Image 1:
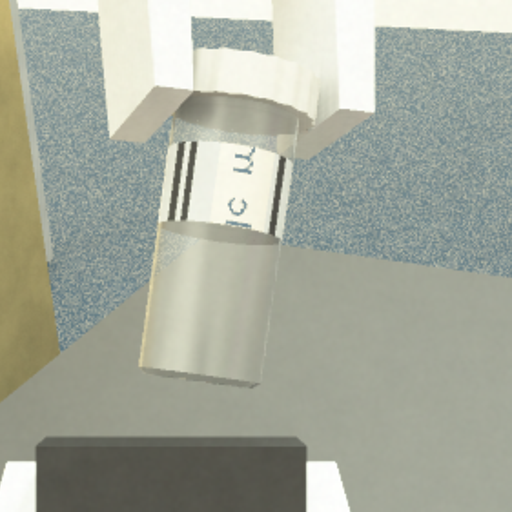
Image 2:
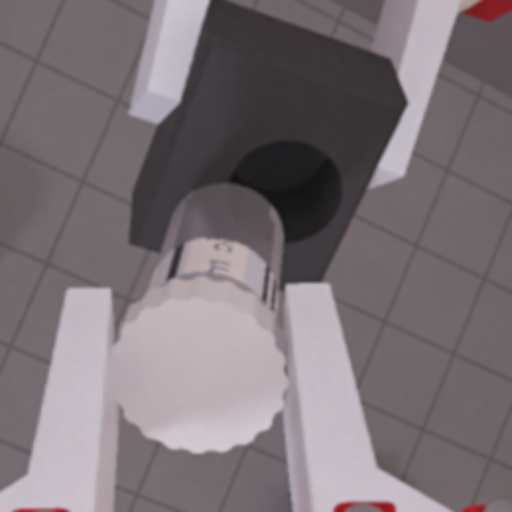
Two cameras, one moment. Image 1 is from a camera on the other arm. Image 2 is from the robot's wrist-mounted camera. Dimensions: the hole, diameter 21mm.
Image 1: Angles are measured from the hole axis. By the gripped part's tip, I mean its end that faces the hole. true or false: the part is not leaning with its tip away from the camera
false

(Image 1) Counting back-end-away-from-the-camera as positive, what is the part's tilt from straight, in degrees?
-3 degrees

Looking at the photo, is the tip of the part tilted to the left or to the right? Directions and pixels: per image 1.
To the left.

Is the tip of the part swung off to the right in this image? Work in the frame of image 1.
No.

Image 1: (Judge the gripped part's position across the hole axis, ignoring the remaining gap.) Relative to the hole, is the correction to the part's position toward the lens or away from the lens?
Toward the lens

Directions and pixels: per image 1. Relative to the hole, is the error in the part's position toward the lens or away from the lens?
Away from the lens

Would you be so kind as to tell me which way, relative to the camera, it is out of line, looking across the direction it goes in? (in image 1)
Away from the camera

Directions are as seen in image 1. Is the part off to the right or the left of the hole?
It's off to the right.
